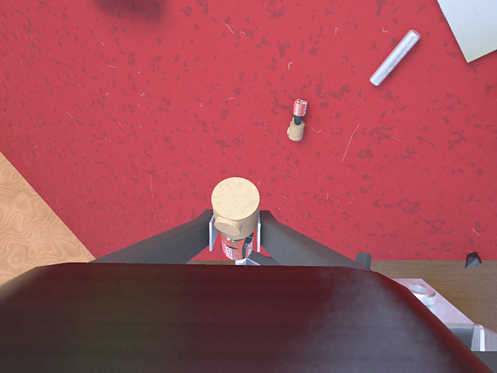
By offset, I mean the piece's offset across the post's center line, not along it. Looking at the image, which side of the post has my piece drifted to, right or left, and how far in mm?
Left, 1.2 mm
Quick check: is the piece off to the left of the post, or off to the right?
It's off to the left.
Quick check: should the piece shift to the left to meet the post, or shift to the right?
It should shift to the right.
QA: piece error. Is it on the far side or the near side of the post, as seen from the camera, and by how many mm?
Near side, 2.6 mm
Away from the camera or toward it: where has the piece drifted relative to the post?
Toward it
